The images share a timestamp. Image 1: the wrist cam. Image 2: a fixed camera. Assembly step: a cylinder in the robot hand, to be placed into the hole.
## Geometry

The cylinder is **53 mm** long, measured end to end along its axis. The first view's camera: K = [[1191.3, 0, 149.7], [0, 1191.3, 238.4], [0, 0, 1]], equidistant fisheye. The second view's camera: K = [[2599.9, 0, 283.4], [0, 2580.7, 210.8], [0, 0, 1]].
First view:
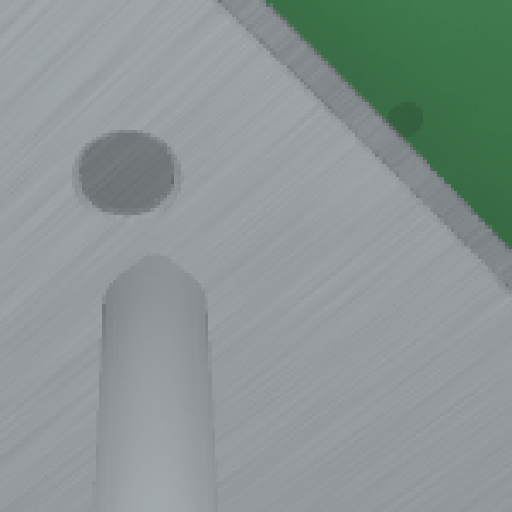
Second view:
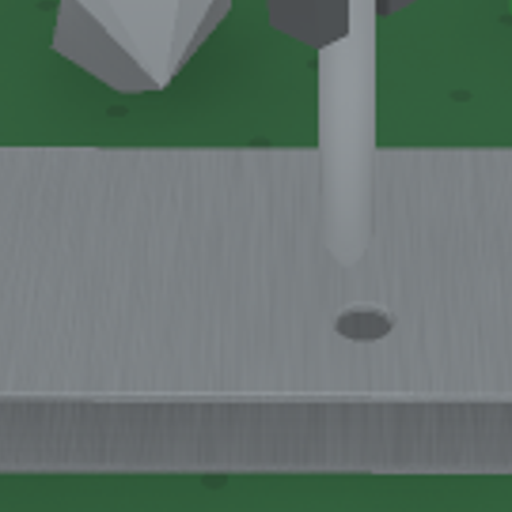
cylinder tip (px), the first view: (154, 268)
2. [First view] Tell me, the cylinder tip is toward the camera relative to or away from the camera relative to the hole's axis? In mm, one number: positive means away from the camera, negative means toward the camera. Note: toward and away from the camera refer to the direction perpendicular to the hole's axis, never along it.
1.6
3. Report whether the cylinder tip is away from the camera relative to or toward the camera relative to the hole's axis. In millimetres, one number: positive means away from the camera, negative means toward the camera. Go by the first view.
1.6
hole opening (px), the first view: (126, 178)
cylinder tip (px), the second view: (347, 261)
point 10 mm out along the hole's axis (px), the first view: (128, 242)
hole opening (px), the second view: (363, 320)
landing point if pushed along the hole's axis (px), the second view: (346, 322)
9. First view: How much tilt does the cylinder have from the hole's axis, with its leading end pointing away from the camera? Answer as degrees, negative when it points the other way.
-2
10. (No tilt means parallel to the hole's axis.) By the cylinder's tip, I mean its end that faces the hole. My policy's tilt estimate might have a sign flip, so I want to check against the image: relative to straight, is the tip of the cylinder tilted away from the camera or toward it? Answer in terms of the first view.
The tip is tilted toward the camera.
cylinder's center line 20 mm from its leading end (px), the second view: (347, 145)
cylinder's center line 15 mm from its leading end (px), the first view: (155, 397)
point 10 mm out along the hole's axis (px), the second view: (364, 267)
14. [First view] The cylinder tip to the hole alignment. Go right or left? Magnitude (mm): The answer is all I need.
2.0 mm left
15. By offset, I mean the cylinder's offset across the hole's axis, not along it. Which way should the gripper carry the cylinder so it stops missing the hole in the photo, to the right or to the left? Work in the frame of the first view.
It should carry it to the left.
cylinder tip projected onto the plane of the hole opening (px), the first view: (150, 193)
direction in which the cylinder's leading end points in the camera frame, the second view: [0.01, 0.83, 0.55]
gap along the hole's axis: 11.5 mm
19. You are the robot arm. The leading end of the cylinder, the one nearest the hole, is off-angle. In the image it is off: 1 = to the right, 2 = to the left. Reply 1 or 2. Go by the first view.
1
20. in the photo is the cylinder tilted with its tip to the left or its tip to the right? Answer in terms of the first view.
right
